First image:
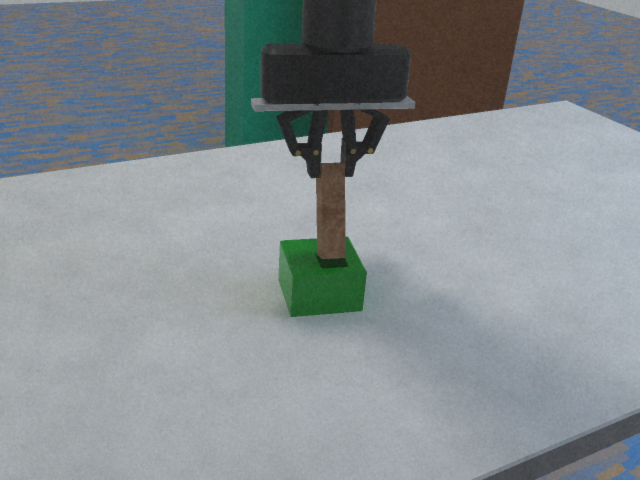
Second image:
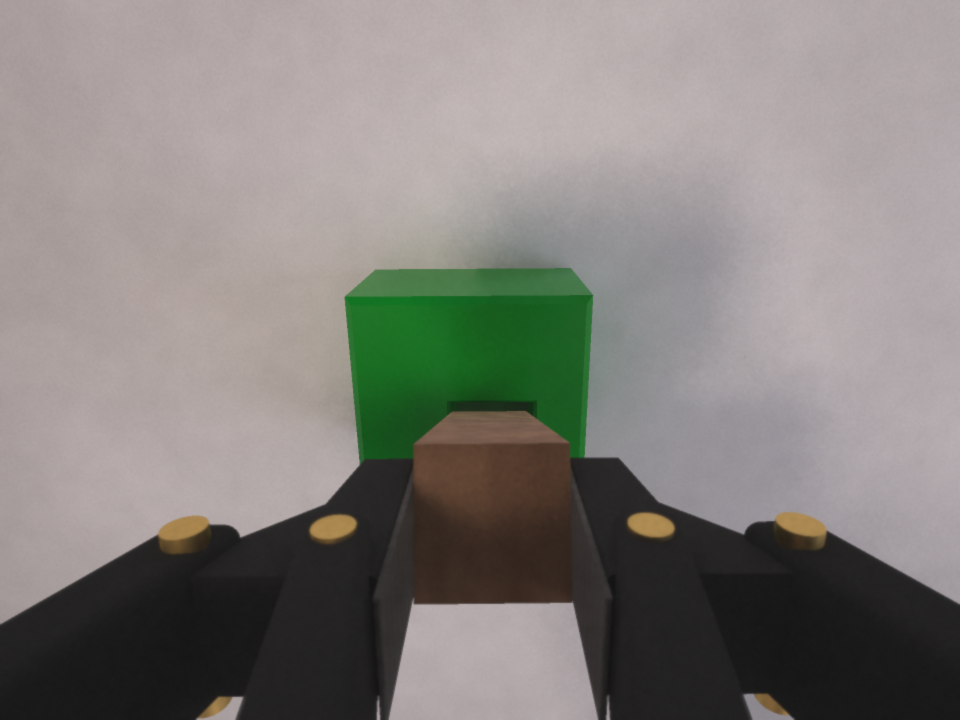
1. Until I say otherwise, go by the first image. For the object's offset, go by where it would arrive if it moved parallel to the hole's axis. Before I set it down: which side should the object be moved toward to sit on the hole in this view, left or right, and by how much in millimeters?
Right, 1 millimeter
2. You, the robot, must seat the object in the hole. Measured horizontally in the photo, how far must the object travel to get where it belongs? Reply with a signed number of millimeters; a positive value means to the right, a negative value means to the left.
+1 mm
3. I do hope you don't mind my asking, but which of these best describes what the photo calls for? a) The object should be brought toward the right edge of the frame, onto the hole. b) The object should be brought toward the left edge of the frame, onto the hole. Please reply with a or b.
a
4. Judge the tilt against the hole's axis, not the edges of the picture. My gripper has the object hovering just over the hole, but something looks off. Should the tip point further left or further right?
Further left.
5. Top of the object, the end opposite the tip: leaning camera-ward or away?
Away
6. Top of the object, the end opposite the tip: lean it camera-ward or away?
Camera-ward
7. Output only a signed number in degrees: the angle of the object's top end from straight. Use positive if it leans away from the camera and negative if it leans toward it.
20.8
